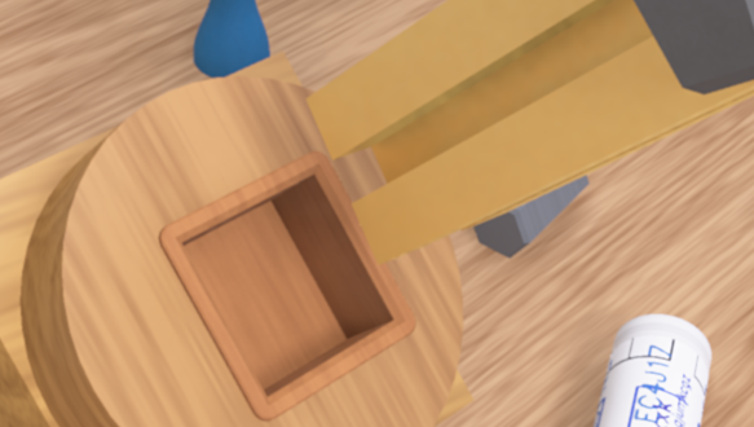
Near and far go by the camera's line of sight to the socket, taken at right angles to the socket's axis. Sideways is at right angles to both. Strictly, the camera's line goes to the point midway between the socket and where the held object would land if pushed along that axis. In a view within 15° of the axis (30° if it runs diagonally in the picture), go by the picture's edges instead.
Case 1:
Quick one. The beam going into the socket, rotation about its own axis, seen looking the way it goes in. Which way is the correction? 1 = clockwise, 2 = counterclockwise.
2

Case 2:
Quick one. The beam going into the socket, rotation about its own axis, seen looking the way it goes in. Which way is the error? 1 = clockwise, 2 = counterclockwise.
1

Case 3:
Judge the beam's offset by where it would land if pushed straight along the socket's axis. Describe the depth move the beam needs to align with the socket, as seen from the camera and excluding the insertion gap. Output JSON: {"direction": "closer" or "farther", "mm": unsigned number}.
{"direction": "closer", "mm": 14}

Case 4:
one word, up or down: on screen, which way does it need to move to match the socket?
down

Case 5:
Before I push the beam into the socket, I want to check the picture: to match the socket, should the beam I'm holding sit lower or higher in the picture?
lower

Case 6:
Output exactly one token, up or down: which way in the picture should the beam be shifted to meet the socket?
down

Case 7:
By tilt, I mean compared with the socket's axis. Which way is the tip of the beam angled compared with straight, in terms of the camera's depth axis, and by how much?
Toward the camera, 2°

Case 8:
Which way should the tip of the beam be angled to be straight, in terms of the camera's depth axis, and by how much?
Away from the camera, 2°

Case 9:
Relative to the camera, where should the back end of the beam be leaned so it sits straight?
Toward the camera
